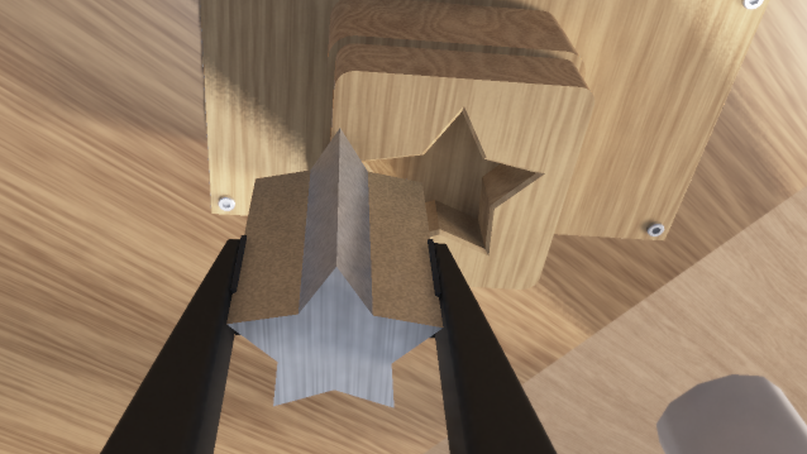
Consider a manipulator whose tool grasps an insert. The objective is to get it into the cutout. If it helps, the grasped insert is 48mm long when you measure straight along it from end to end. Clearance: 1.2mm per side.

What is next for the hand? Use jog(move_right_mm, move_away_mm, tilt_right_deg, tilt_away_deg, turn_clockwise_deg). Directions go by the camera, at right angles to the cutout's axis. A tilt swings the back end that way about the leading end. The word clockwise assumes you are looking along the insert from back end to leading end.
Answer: jog(27.3, 6.7, 0, 0, 3)
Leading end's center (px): (338,202)
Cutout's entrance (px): (447,192)
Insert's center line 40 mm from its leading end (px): (335,321)
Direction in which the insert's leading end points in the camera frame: [-0.01, -0.60, 0.80]
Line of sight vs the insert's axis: 36°
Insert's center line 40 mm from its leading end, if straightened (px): (335,321)
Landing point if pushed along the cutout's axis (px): (339,180)
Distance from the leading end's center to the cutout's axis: 28.1 mm
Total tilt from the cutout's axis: 0°
